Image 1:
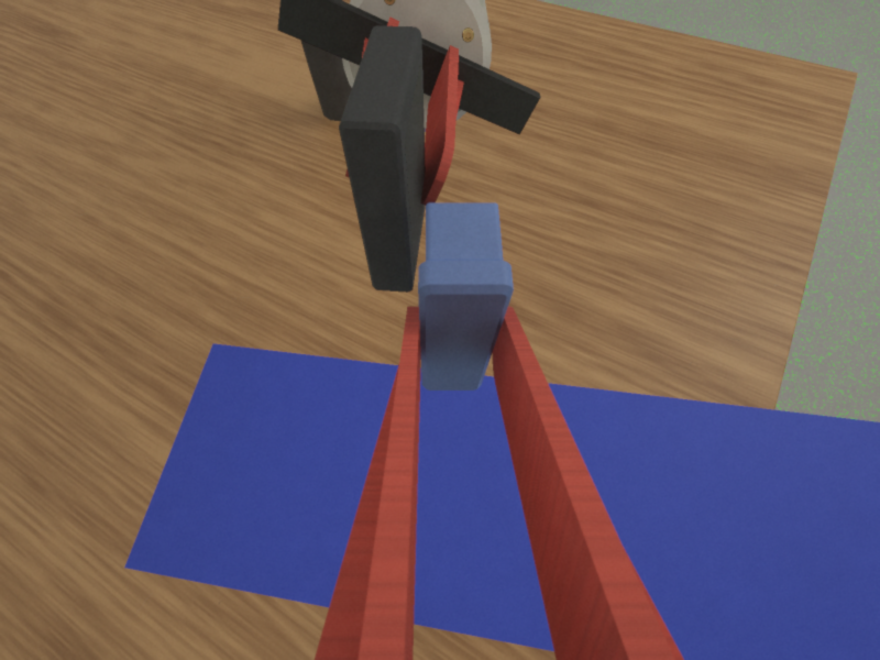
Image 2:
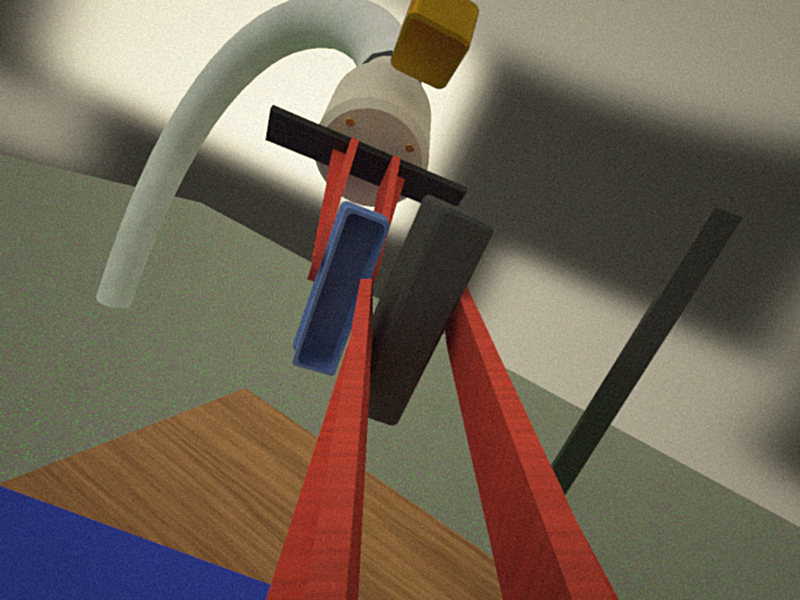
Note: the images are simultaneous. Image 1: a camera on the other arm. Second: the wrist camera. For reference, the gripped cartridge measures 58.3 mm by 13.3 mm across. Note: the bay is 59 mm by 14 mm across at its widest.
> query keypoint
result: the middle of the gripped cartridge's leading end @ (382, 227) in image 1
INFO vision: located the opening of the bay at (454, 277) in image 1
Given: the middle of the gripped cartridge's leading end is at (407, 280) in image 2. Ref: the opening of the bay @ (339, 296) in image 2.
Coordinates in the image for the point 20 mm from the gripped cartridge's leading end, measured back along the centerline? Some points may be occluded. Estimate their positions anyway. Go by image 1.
(393, 177)

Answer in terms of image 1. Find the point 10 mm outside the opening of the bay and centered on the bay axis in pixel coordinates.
(453, 249)

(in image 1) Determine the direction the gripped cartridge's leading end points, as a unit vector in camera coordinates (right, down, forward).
[-0.10, 0.85, -0.51]

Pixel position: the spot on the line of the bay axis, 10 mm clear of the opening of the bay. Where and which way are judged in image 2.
(340, 304)

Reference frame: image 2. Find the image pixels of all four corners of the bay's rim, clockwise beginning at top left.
(348, 211), (386, 225), (331, 372), (296, 362)

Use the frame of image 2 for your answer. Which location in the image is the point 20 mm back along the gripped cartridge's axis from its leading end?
(411, 298)

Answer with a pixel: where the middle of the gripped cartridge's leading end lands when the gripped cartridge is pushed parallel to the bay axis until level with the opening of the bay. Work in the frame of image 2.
(404, 276)

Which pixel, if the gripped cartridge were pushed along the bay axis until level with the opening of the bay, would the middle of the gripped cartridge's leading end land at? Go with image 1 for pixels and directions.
(381, 246)

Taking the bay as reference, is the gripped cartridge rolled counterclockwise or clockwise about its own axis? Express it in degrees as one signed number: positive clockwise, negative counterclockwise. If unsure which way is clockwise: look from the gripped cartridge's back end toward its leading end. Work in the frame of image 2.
1

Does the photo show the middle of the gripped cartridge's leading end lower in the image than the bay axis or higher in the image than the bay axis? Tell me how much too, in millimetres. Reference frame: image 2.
6.6 mm higher

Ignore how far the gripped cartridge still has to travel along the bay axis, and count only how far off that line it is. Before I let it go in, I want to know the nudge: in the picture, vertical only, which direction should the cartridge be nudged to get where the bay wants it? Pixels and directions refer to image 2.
Down

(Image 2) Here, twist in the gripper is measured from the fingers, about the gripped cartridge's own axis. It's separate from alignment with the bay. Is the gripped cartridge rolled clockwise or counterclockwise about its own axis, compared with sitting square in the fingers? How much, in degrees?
22° clockwise

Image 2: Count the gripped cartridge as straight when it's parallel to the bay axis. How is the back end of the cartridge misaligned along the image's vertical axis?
Tilted down

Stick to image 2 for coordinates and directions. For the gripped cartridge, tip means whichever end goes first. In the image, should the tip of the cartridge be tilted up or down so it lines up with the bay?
down

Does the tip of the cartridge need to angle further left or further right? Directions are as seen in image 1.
Further right
